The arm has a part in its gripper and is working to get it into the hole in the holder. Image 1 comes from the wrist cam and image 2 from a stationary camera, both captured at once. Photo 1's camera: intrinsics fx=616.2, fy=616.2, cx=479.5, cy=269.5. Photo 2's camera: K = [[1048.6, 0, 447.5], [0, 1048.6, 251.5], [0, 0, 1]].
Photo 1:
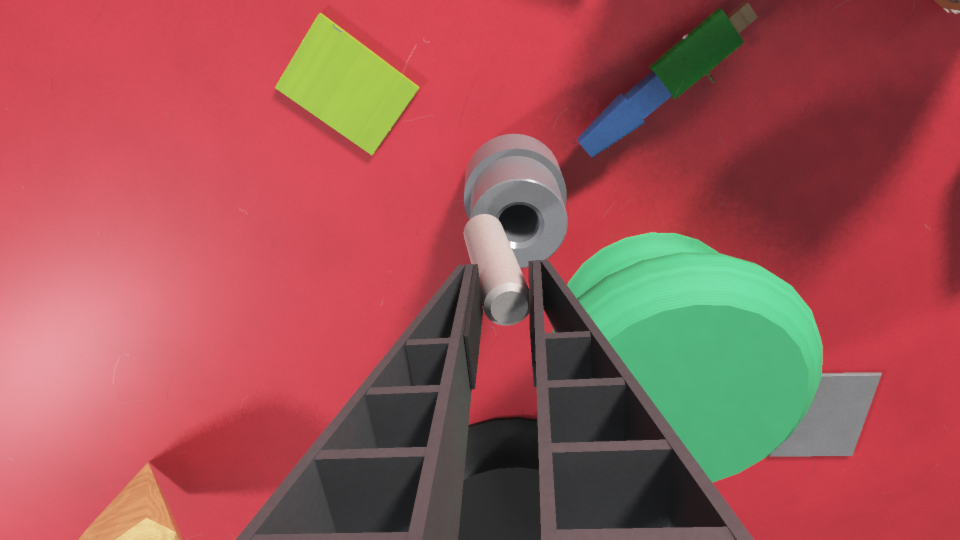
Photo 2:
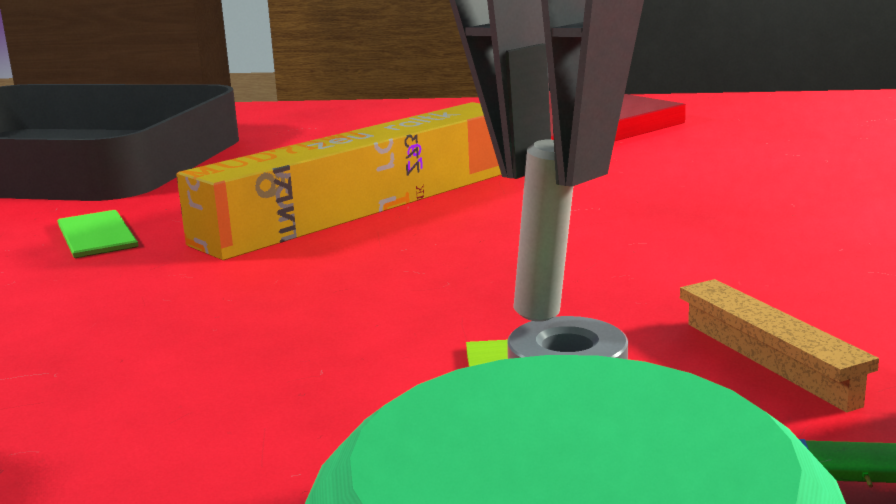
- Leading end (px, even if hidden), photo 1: (482, 230)
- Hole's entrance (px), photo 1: (518, 225)
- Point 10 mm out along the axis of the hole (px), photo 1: (521, 242)
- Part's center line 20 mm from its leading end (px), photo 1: (495, 267)
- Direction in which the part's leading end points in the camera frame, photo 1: [-0.14, -0.46, 0.88]
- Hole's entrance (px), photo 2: (567, 338)
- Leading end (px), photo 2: (536, 313)
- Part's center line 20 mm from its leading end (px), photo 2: (544, 227)
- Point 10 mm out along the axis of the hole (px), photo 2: (567, 293)
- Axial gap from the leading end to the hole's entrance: 3.1 mm
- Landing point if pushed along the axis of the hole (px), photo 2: (536, 326)
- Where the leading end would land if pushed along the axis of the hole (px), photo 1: (482, 225)
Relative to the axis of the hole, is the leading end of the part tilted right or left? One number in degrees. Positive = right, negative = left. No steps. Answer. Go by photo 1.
-8
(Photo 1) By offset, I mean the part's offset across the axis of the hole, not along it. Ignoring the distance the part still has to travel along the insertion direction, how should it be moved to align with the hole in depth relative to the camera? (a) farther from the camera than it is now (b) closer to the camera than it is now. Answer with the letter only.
a
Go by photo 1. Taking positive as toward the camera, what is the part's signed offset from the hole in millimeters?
+0.8 mm
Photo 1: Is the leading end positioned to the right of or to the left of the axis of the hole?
Left
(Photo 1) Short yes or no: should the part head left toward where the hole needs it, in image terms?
No
